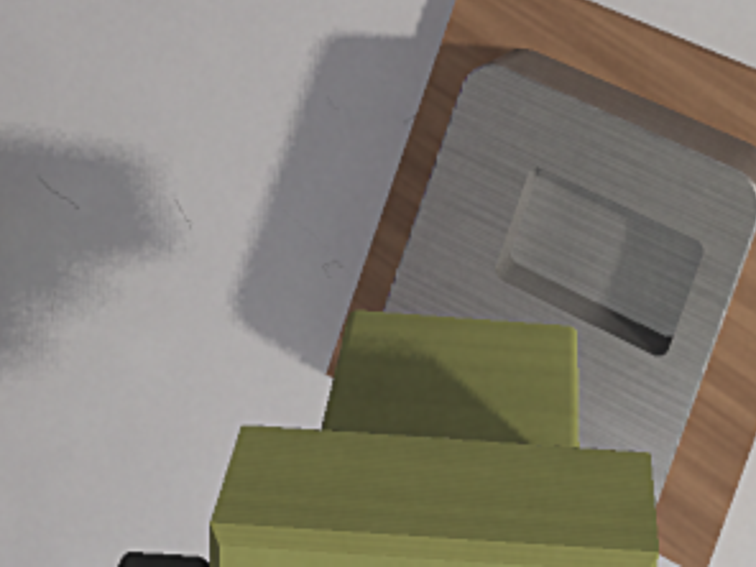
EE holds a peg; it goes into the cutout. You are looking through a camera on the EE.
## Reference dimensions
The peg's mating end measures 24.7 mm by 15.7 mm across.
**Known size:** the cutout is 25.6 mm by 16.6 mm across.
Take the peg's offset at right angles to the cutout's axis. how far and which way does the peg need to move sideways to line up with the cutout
7.3 mm right

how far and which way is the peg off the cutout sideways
7.3 mm left

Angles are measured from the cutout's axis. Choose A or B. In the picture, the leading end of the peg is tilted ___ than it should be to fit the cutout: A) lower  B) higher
B

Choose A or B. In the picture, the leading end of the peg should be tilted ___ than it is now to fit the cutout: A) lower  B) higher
A

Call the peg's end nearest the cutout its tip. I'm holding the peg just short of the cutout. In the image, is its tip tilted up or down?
Up

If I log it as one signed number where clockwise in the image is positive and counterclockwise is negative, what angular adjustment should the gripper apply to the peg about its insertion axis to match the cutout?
11.9°

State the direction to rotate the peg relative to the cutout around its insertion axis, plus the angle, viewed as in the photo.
clockwise, 11.9°

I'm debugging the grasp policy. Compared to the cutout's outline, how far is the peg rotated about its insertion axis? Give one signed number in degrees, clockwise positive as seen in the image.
-11.9°

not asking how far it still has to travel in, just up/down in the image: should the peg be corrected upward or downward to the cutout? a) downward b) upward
b

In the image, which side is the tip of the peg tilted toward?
Left

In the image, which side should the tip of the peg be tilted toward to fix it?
Right

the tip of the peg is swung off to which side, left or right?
left
